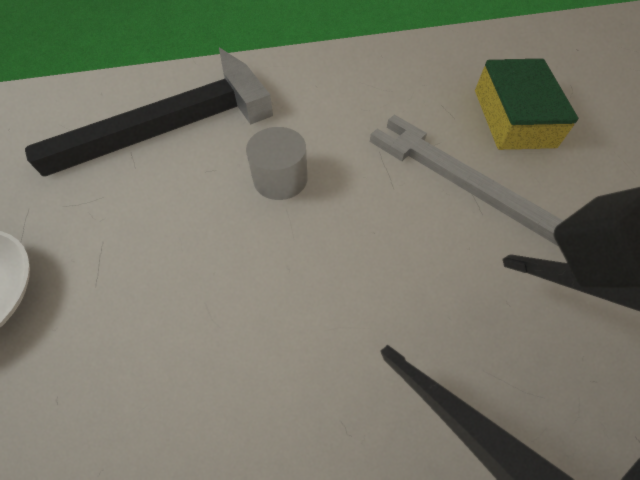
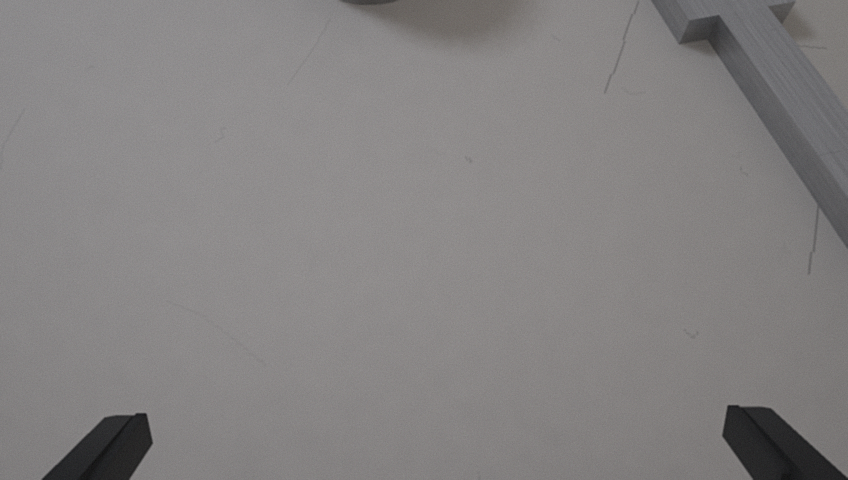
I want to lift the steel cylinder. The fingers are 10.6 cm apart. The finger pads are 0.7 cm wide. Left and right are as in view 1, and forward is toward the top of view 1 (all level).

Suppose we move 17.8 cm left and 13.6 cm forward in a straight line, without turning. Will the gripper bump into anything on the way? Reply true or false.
true
